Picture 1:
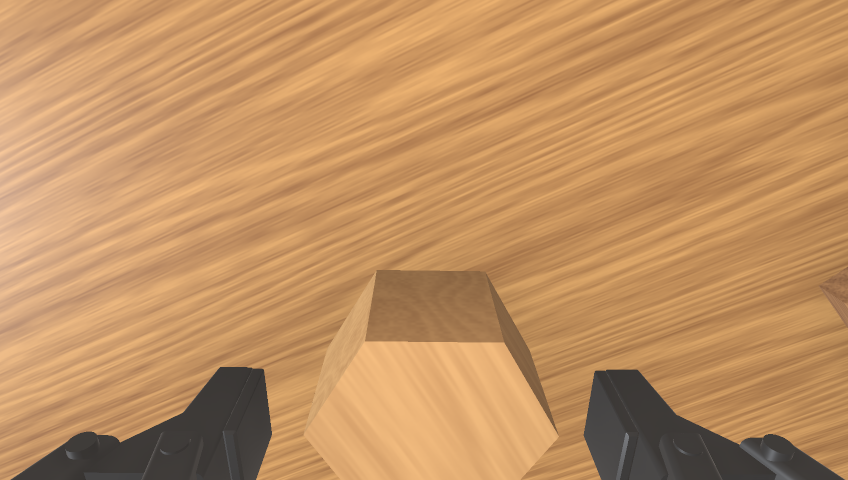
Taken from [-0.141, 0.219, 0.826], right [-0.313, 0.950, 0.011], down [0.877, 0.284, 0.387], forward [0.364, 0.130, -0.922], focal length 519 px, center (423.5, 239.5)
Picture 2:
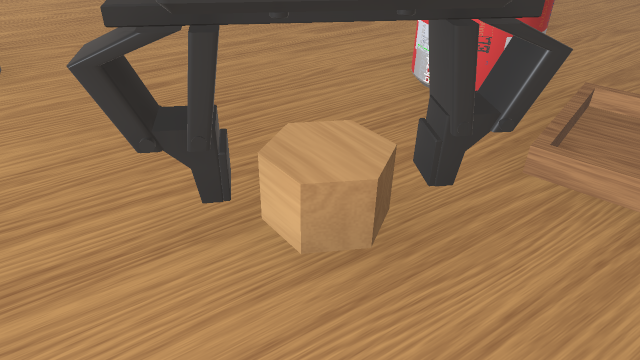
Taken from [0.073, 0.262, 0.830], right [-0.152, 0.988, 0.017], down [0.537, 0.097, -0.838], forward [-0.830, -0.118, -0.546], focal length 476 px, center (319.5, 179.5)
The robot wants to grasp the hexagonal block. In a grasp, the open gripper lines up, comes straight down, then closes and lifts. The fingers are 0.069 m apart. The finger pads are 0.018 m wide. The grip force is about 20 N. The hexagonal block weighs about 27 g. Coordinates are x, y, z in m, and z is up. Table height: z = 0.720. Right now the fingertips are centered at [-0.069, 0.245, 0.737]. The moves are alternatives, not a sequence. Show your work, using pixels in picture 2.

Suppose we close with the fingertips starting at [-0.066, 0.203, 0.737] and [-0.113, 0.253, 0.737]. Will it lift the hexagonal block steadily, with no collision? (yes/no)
Open fingertips: [213, 173] and [360, 126]
Their height above the table: 0.017 m
Way in: clear.
The fingers overlap it by 0.011 m from their tips.
They meet a corner or a slope.
That's too steep for friction to hold.
Answer: no

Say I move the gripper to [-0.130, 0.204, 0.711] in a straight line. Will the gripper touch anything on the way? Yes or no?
Path of the gripper's tip: [328, 180] to [263, 150]
Height above the table: 0.017 m to -0.009 m
After 0.050 m, a finger hits the table at [352, 145].
Answer: Yes

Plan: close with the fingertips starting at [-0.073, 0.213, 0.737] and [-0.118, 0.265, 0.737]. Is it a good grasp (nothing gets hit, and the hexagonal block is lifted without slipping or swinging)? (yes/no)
Open fingertips: [245, 165] and [389, 124]
Their height above the table: 0.017 m
Way in: clear.
The fingers overlap it by 0.012 m from their tips.
They meet a corner or a slope.
That's too steep for friction to hold.
Answer: no

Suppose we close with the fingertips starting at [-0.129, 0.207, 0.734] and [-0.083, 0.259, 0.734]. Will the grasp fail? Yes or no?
Open fingertips: [266, 110] and [368, 170]
Their height above the table: 0.014 m
Way in: a finger hits the hexagonal block at [378, 134].
Answer: Yes

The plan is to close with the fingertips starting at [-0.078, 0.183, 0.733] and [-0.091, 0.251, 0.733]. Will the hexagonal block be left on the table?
Open fingertips: [176, 162] and [349, 161]
Their height above the table: 0.013 m
Way in: a finger hits the hexagonal block at [351, 121].
Answer: Yes

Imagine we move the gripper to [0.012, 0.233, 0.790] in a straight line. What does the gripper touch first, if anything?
Path of the gripper's tip: [328, 180] to [192, 168]
Height above the table: 0.017 m to 0.070 m
Nothing is in the way.
Answer: Nothing

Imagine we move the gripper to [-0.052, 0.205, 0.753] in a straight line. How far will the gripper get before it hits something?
Path of the gripper's tip: [328, 180] to [199, 155]
Height above the table: 0.017 m to 0.033 m
After 0.010 m, a finger hits the hexagonal block at [394, 163].
Answer: About 0.010 m
